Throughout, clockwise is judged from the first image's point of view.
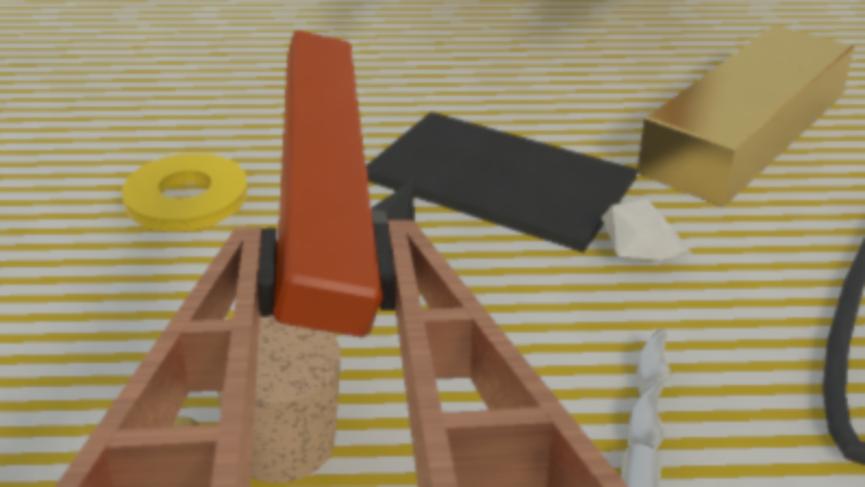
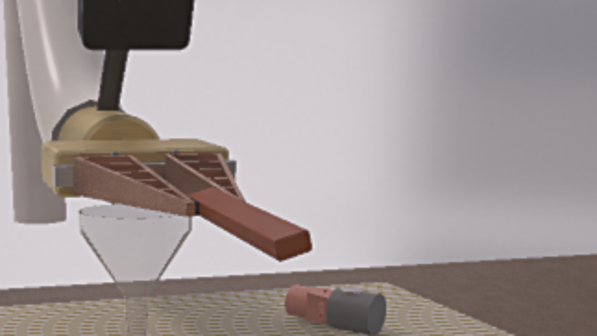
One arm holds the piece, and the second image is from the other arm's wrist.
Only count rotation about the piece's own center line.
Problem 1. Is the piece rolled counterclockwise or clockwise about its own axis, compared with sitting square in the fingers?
Clockwise
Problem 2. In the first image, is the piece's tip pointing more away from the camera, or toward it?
Away
